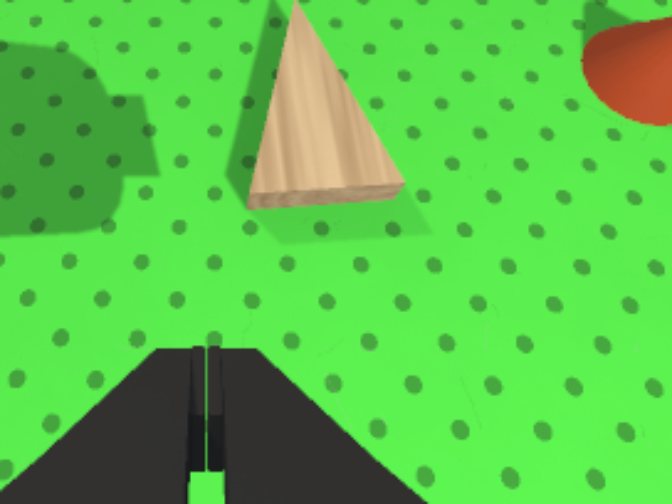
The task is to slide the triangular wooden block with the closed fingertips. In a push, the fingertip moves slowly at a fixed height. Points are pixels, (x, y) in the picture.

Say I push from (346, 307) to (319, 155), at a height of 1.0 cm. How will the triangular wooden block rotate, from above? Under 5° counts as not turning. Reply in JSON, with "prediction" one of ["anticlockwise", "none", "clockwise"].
{"prediction": "none"}

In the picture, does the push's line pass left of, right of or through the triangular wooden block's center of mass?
Through it

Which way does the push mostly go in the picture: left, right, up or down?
up
